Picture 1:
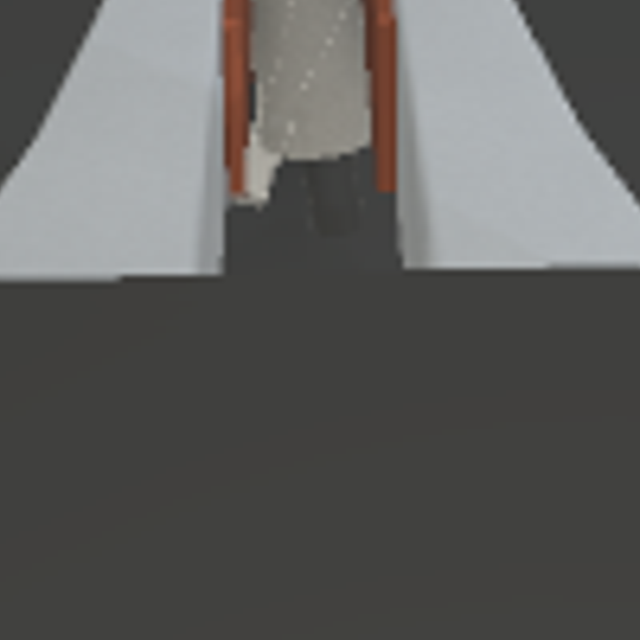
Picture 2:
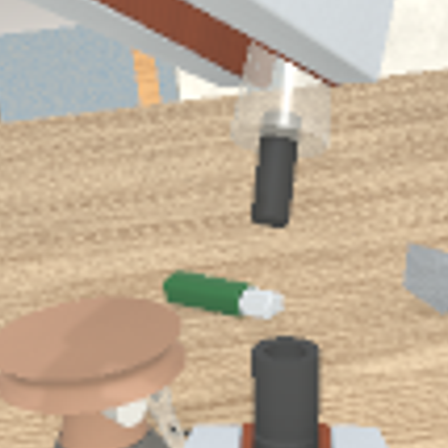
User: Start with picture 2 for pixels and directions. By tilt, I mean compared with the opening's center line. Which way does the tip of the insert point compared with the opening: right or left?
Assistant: Left
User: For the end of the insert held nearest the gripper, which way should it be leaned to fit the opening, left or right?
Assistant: left
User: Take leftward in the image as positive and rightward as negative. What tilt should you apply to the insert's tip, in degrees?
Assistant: -7°
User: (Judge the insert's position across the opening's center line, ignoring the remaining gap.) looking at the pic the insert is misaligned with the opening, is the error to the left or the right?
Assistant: to the left
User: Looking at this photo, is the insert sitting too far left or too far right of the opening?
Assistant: It's sitting too far left.
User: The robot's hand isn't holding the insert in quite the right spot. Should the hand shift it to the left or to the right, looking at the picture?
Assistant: It should shift it to the right.
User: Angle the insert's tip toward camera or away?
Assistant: away
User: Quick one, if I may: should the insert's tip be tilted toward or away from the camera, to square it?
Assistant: Away
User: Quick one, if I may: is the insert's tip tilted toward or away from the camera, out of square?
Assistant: Toward
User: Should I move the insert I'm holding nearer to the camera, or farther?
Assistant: I should move it nearer.
